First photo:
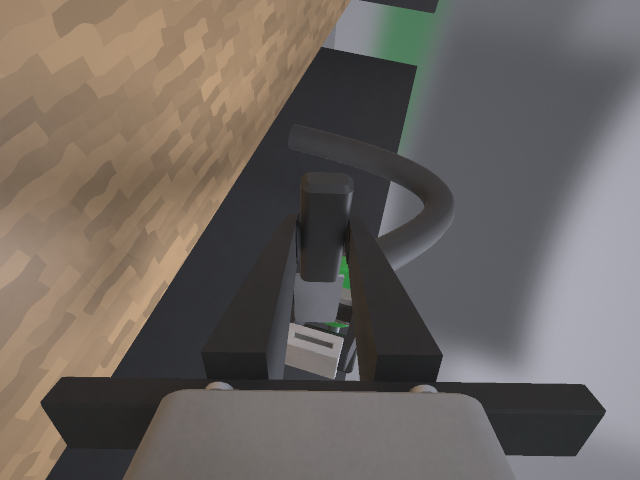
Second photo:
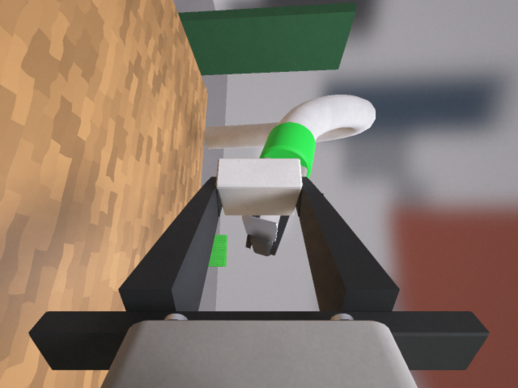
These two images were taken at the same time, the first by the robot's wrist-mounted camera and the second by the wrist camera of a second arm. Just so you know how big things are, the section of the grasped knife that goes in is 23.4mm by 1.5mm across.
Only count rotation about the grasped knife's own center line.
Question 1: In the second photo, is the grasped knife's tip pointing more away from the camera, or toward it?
toward
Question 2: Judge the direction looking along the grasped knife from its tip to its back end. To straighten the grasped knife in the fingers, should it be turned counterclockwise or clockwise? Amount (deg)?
counterclockwise, 0.6°
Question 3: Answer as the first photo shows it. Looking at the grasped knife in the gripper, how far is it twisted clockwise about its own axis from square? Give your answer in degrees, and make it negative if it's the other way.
-0.6
